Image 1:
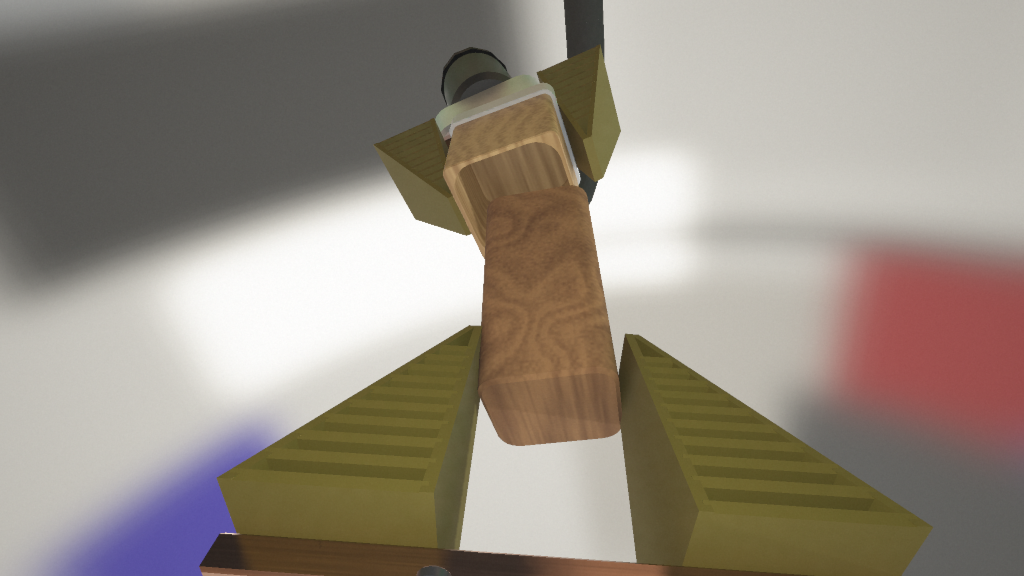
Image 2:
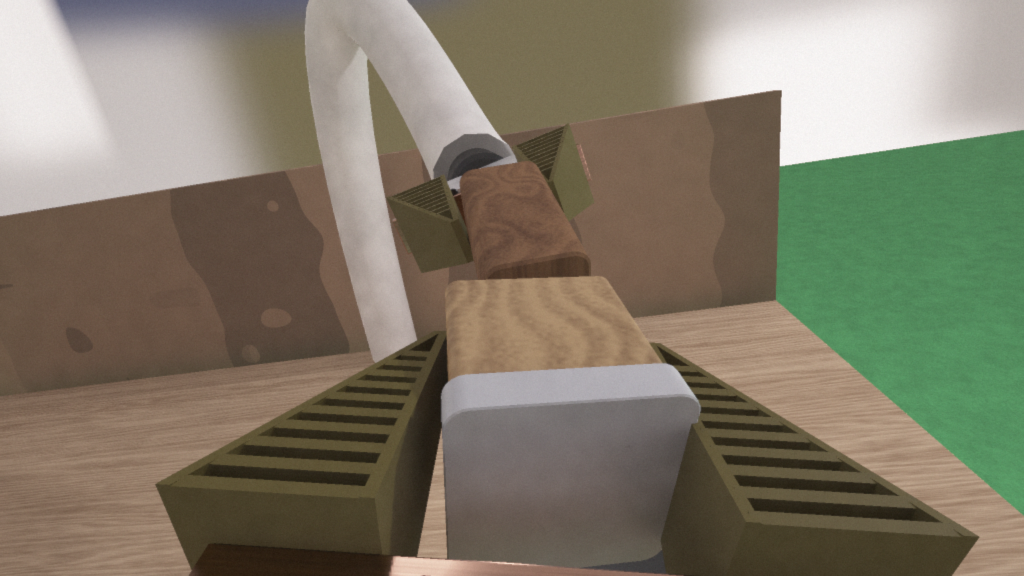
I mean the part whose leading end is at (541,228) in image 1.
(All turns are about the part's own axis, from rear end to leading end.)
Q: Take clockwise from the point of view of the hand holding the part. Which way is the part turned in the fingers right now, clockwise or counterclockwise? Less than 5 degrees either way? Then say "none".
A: counterclockwise
